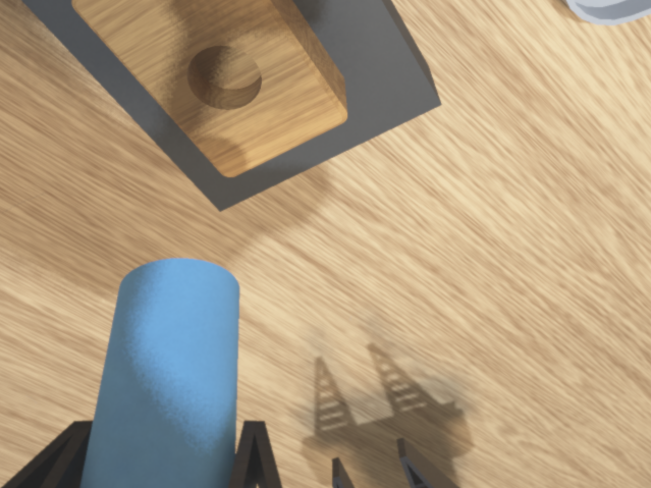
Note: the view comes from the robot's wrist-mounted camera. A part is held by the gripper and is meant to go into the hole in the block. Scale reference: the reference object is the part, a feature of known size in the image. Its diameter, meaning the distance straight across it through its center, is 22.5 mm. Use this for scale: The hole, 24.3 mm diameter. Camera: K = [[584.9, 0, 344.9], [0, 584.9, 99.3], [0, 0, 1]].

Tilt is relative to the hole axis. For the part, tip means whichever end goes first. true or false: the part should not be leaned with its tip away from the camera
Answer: false
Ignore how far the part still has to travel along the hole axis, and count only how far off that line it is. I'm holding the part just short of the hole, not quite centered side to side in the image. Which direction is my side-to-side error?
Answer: Rightward.
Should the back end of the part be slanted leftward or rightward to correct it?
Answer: It should be slanted leftward.
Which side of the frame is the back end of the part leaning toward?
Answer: Right
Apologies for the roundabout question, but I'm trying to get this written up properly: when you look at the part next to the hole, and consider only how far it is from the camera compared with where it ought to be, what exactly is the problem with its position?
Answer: It's too close to the camera
